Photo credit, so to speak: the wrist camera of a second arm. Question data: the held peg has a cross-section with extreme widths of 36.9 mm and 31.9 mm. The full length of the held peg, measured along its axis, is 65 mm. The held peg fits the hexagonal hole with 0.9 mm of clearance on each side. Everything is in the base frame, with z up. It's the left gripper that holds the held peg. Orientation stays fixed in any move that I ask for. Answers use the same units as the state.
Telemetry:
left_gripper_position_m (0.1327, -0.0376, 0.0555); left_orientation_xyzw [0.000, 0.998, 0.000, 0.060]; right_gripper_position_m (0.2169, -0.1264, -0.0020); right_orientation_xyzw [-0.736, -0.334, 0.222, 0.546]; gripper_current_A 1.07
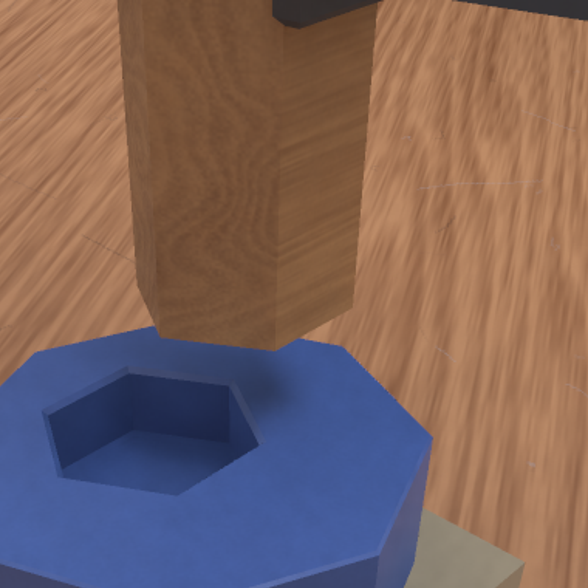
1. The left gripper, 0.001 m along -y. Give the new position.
(0.1327, -0.0386, 0.0555)
